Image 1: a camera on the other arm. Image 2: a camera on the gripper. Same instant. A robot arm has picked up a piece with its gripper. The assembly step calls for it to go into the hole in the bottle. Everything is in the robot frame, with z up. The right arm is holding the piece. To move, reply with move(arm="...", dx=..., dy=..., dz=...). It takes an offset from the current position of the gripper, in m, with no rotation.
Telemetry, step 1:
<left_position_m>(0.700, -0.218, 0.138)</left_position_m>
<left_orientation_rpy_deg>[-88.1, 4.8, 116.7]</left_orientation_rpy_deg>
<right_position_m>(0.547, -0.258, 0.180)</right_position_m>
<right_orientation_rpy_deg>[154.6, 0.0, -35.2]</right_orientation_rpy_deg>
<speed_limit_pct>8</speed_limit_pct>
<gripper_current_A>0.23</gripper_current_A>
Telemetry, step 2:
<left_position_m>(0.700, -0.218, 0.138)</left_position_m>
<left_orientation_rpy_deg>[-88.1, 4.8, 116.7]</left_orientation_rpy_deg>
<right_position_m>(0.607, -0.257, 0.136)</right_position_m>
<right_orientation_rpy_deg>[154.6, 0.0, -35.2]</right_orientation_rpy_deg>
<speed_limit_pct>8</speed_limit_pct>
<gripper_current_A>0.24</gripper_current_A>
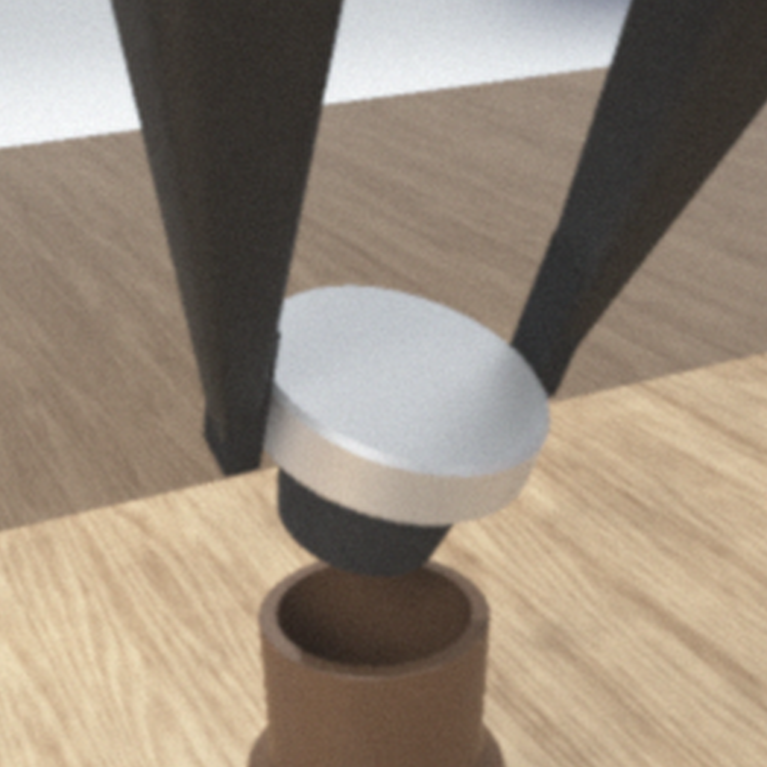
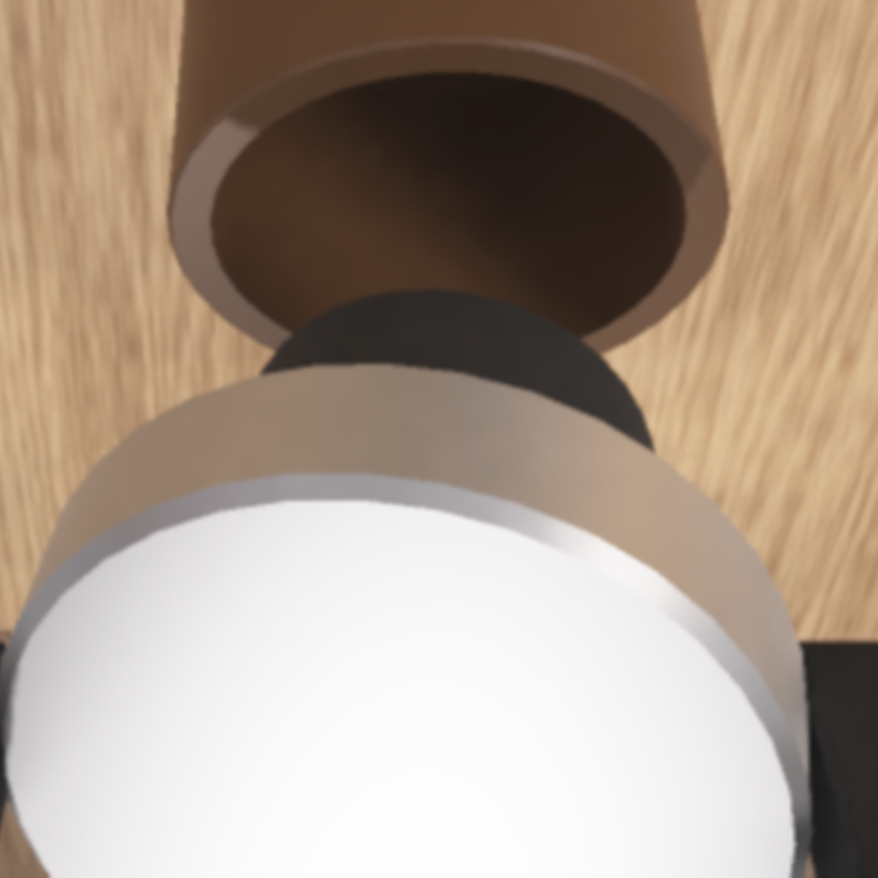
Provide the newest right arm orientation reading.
[154.6, 0.0, -35.2]
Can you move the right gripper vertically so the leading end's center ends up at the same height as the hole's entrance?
move(arm="right", dx=0.000, dy=0.000, dz=-0.015)
